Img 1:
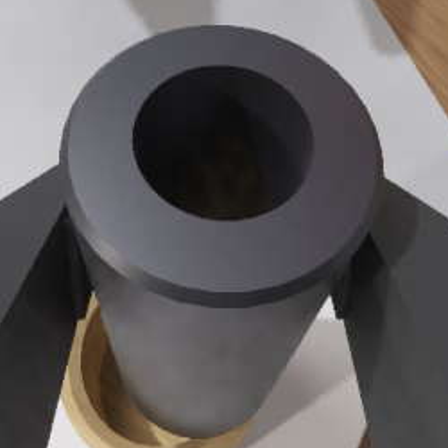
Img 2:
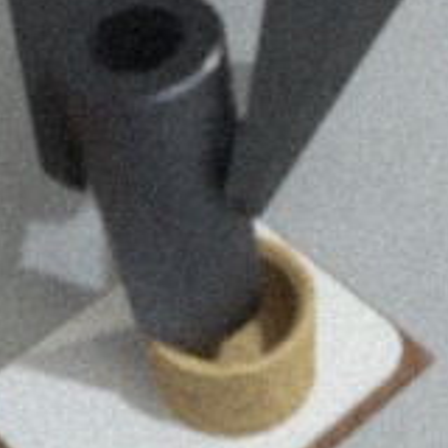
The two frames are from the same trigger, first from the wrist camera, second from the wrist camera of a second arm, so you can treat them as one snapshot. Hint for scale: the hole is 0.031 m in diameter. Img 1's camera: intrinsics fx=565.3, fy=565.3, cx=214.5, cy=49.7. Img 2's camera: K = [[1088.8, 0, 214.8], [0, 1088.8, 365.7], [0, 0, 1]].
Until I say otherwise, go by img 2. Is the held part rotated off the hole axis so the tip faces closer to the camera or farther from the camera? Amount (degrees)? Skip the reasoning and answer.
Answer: 1° closer

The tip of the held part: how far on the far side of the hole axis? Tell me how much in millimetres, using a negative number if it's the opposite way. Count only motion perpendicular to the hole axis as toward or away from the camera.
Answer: 2.3

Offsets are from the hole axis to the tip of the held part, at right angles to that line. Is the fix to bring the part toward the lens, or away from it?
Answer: Toward the lens, 2.3 mm.

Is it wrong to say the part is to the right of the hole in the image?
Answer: Yes

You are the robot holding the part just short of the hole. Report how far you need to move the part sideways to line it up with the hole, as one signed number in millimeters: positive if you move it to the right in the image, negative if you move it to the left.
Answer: +6.4 mm
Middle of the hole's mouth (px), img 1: [162, 344]
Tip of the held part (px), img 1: [199, 341]
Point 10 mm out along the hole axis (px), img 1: [158, 328]
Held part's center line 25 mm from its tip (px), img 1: [204, 296]
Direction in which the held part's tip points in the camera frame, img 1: [-0.05, 0.66, 0.75]
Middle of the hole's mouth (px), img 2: [227, 299]
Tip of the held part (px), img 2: [196, 292]
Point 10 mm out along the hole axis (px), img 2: [223, 271]
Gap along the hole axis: 1.2 mm
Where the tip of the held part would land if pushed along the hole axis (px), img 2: [197, 295]
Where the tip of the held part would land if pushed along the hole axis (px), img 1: [199, 343]

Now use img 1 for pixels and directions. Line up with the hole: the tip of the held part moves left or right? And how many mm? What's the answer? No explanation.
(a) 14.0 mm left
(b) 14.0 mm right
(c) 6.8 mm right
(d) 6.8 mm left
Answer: d

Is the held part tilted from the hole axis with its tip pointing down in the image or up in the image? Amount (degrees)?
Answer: 0°
